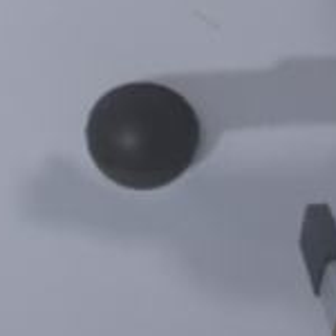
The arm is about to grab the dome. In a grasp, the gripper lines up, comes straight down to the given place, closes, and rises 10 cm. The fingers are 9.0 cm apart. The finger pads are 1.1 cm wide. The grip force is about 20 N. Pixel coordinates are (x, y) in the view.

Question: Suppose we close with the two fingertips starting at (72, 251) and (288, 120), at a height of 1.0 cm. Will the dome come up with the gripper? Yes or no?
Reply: No
